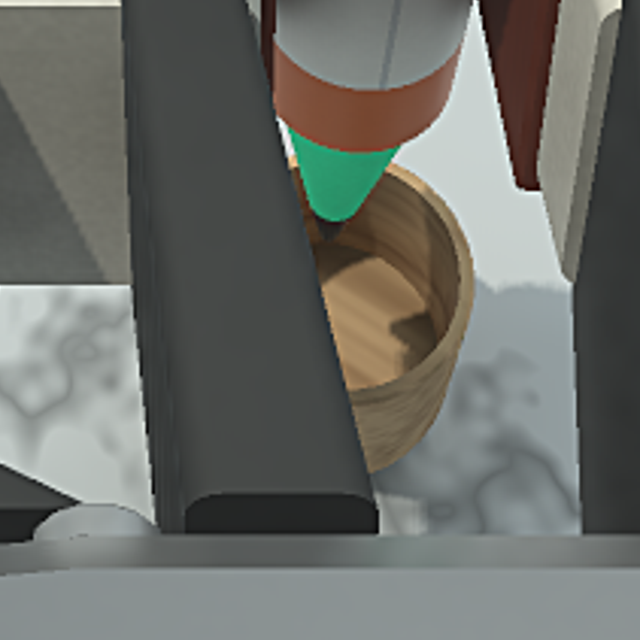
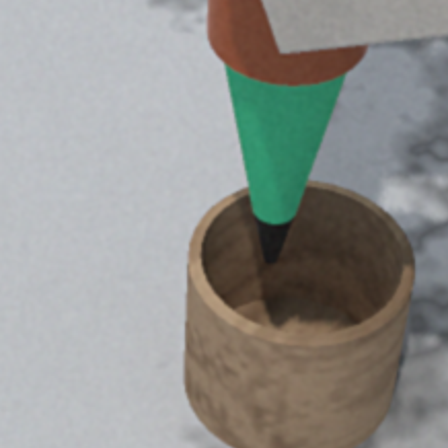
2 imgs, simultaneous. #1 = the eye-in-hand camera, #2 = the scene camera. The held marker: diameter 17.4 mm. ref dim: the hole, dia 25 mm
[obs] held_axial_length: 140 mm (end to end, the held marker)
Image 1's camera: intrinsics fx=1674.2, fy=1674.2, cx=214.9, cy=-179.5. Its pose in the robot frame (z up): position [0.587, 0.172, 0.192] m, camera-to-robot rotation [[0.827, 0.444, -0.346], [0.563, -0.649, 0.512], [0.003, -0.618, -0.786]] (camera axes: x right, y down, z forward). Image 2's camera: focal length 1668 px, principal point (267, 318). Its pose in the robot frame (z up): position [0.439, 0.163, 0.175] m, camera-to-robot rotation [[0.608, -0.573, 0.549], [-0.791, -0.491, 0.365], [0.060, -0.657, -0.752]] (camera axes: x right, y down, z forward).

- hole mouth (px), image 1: (339, 269)
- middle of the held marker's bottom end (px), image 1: (328, 234)
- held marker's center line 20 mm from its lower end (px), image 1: (342, 143)
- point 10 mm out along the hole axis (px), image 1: (345, 228)
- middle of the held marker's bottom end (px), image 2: (270, 259)
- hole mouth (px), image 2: (302, 256)
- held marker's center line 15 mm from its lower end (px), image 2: (277, 169)
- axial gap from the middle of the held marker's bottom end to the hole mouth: 0.2 mm
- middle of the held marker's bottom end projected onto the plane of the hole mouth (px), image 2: (270, 260)
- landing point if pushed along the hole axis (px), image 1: (328, 235)
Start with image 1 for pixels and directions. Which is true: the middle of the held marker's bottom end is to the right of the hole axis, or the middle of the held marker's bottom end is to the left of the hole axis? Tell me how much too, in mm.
1.6 mm left
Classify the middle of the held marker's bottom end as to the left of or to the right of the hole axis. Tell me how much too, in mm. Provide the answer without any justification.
1.6 mm left
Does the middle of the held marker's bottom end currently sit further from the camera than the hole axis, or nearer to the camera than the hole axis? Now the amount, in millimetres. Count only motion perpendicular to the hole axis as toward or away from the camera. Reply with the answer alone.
3.6 mm further
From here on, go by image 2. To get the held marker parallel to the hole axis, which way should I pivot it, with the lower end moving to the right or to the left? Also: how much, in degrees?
1 deg left
